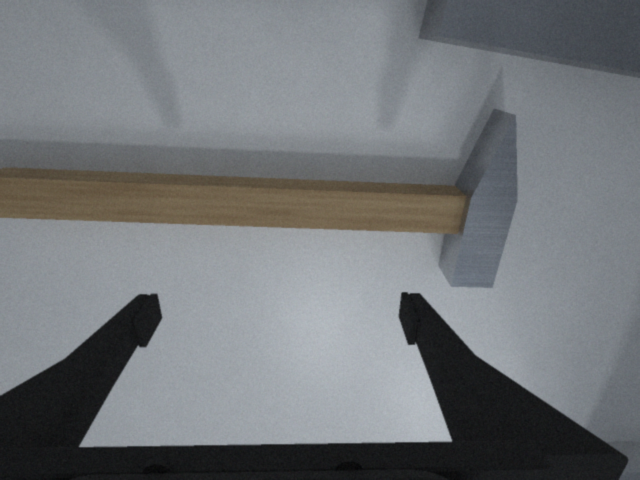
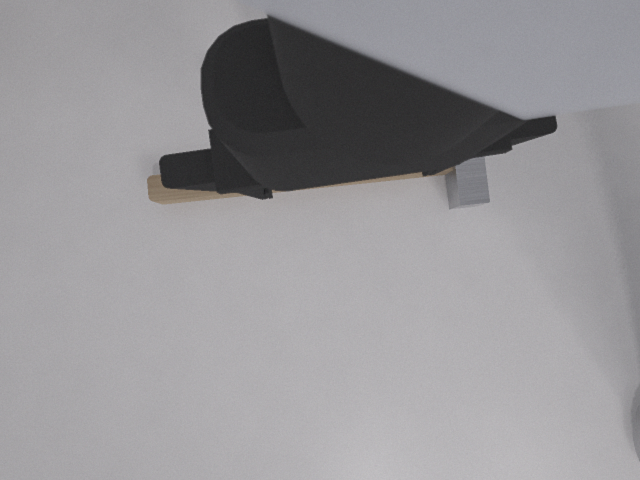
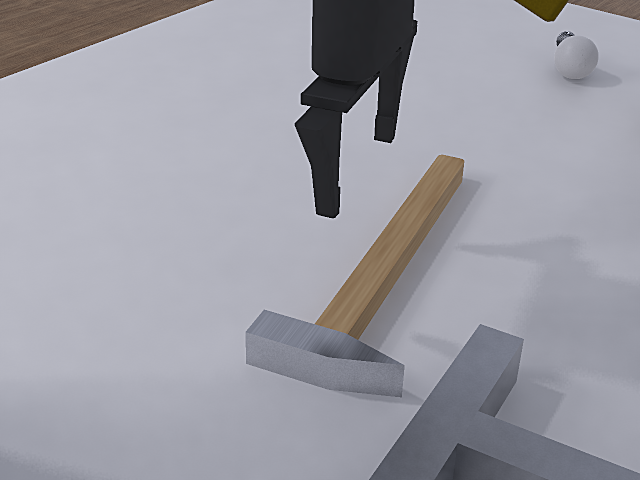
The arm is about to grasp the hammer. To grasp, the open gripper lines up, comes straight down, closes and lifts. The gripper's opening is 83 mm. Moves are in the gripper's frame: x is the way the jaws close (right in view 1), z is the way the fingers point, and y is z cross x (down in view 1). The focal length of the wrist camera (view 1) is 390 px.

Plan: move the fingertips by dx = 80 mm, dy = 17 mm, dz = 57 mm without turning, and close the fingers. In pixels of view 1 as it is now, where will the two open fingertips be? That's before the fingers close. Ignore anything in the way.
[366, 266] and [528, 265]

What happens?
It's held firmly, and lifts cleanly.
